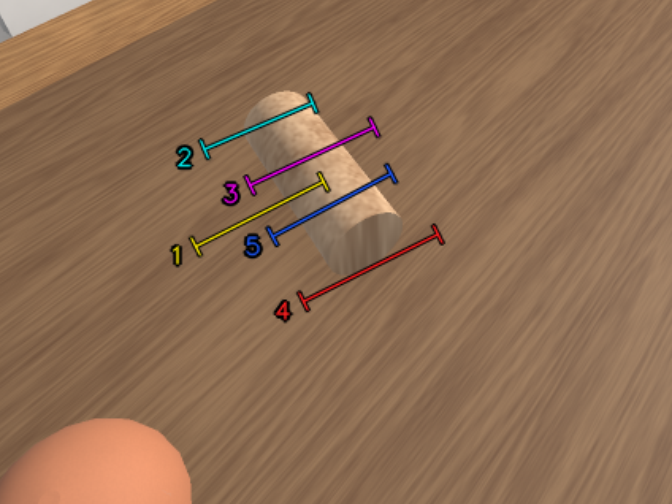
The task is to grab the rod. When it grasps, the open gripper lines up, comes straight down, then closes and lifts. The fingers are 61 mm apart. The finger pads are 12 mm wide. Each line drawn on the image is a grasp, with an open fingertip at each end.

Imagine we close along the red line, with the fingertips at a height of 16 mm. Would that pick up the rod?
No
